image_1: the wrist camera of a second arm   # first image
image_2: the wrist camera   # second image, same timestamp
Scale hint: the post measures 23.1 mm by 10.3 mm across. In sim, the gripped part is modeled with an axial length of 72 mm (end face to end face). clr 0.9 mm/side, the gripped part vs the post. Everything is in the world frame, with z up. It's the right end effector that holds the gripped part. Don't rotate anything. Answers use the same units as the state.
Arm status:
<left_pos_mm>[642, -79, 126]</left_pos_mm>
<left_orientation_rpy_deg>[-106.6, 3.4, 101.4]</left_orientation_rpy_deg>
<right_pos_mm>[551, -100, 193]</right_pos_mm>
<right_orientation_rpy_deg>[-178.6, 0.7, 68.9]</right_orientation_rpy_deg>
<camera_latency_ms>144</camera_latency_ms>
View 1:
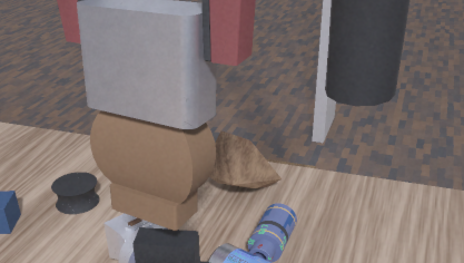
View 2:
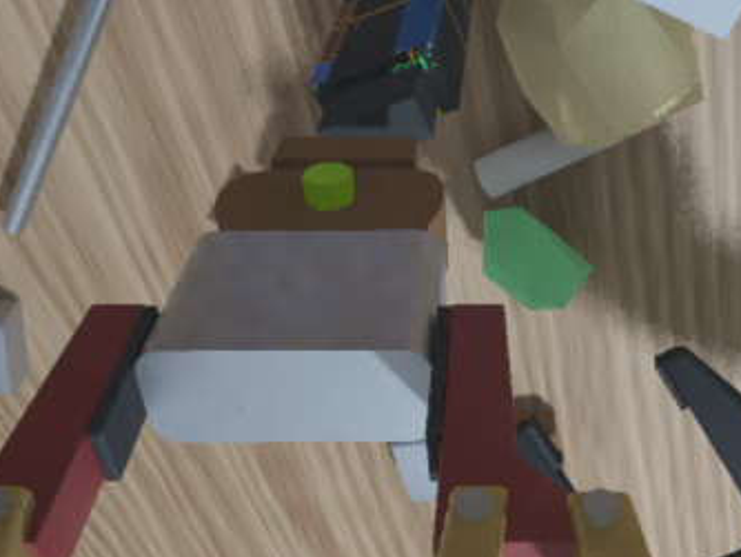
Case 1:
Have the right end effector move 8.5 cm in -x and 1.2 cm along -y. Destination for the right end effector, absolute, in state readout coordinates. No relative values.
[466, -112, 193]
